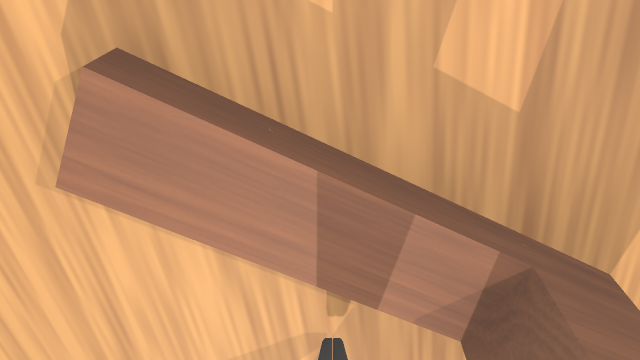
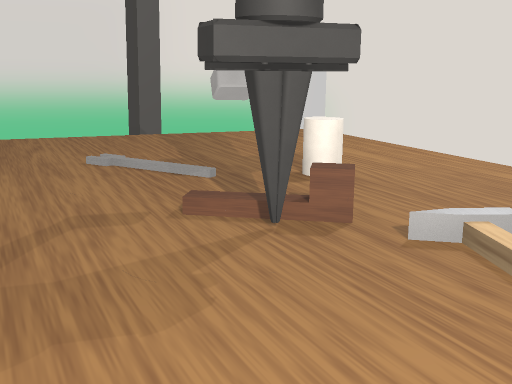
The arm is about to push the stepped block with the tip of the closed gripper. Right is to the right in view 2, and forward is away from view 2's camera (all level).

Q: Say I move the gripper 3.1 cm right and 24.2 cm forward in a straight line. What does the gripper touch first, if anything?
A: The stepped block
